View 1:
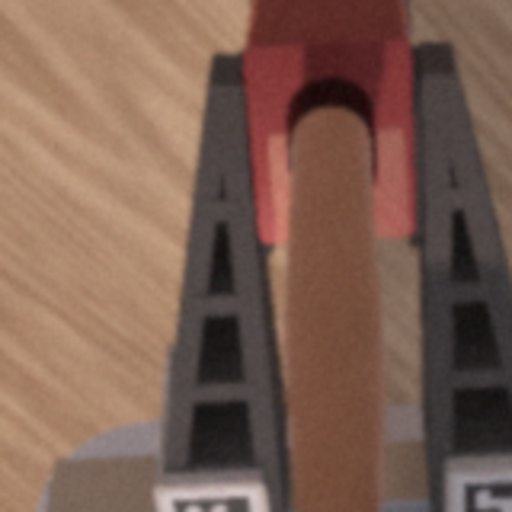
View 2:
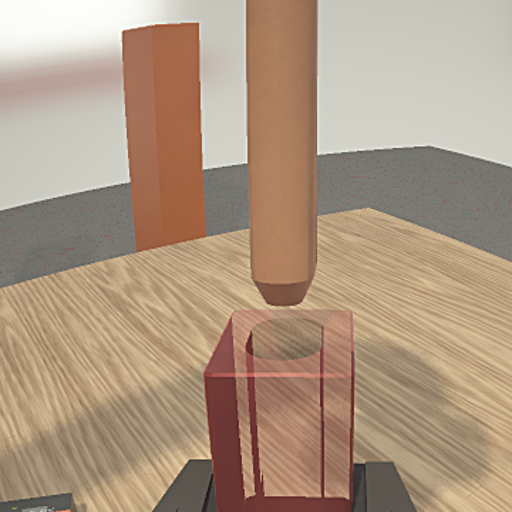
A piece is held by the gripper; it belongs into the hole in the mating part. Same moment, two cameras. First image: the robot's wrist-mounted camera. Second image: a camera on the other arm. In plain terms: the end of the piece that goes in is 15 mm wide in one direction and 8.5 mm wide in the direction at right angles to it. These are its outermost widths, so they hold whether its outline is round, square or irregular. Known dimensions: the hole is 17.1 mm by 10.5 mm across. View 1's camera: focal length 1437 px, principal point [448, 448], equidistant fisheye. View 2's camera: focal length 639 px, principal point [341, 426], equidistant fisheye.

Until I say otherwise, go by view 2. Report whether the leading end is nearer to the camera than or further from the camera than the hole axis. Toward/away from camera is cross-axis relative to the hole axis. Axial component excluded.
further
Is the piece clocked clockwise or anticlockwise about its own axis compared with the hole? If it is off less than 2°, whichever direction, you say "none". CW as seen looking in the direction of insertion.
none
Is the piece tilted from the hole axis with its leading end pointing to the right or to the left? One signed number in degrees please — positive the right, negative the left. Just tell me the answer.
-0.1
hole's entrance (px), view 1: [332, 144]
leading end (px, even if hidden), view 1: [332, 156]
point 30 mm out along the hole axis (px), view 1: [333, 265]
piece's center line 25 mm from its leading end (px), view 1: [333, 259]
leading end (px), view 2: [285, 296]
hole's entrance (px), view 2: [285, 337]
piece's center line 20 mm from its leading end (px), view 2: [283, 152]
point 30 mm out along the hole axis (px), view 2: [281, 120]
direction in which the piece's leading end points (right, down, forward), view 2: [-0.01, 0.88, 0.48]
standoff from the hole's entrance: 5.7 mm
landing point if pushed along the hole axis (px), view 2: [286, 334]
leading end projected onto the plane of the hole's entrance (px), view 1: [331, 136]
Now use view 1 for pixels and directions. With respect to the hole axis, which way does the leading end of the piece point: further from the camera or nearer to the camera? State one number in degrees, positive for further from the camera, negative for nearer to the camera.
0.0
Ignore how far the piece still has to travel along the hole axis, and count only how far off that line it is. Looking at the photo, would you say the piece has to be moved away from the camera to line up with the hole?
Yes
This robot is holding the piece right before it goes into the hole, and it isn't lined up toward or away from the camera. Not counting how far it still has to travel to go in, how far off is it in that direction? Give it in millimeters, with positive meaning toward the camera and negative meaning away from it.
+1.0 mm
